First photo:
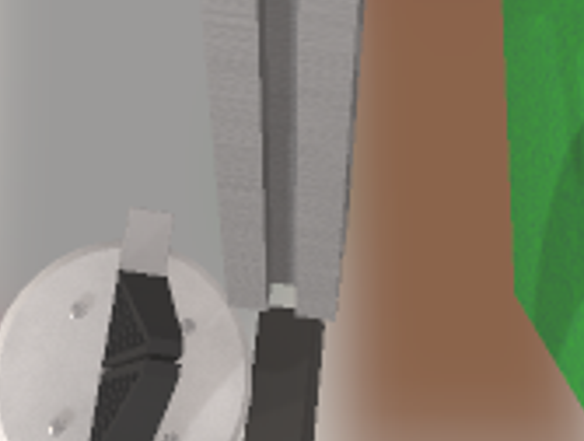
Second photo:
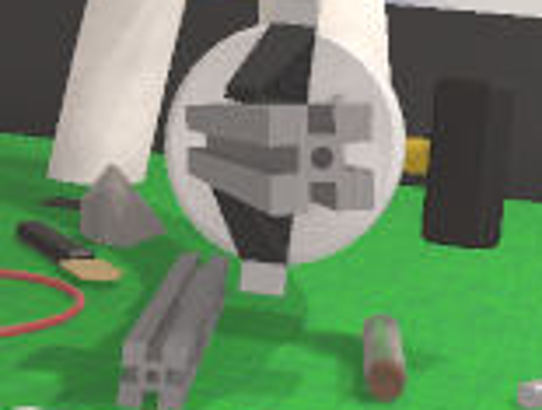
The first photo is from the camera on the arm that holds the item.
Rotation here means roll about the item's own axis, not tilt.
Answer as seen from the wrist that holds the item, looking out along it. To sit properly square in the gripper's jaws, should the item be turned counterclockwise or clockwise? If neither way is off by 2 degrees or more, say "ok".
Counterclockwise
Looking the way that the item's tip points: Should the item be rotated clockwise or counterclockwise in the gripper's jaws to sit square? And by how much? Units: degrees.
9 degrees counterclockwise
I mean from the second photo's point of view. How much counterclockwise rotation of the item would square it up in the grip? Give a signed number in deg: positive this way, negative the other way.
-9
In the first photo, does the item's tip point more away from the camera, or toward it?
Away
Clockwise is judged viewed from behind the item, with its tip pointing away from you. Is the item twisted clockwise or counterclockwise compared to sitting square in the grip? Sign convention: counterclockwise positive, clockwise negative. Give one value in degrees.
-9
